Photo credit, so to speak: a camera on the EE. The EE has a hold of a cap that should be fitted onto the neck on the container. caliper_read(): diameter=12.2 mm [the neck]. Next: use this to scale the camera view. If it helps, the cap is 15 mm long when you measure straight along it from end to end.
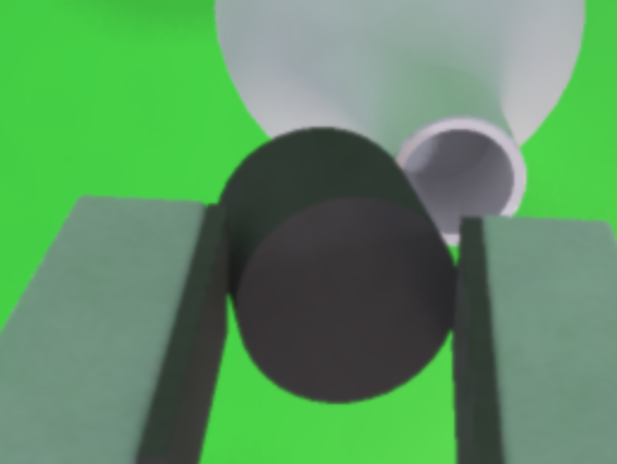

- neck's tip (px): (457, 182)
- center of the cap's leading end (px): (315, 220)
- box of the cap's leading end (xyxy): [214, 125, 412, 312]
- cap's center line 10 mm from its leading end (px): (337, 273)
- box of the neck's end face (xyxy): [388, 117, 526, 245]
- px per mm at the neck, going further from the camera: 10.5
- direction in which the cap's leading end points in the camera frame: [-0.22, -0.32, 0.92]
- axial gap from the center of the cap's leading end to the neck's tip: 11 mm
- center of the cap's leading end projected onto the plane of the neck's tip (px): (309, 165)
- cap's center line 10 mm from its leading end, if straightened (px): (321, 278)

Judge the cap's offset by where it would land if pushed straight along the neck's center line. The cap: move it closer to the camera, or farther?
Farther
